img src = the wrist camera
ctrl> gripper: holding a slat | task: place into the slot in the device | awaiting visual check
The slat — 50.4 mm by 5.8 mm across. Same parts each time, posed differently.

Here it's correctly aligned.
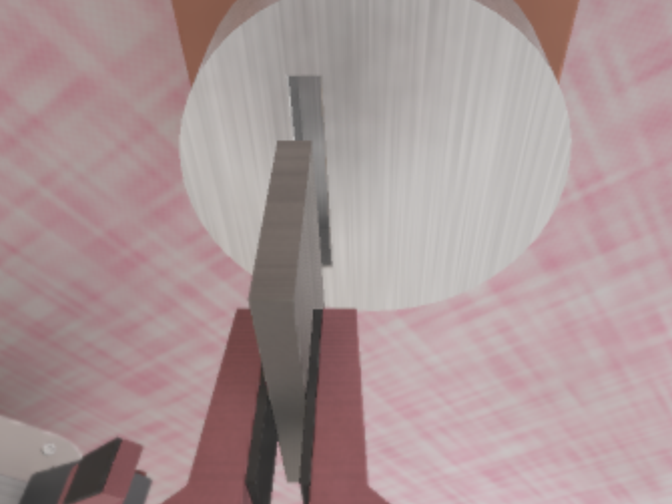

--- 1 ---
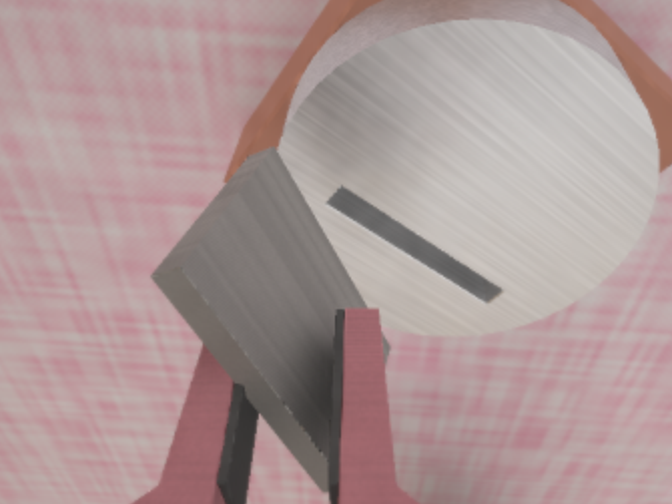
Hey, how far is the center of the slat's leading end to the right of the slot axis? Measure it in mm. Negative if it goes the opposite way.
-20.3
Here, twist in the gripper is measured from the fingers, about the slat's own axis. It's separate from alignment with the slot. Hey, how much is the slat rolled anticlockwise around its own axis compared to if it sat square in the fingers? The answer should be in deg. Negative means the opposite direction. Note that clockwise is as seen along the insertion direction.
26
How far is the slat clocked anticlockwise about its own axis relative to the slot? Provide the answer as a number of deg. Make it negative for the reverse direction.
-26
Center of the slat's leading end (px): (326, 260)
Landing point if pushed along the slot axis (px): (335, 199)
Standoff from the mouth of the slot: 20.4 mm
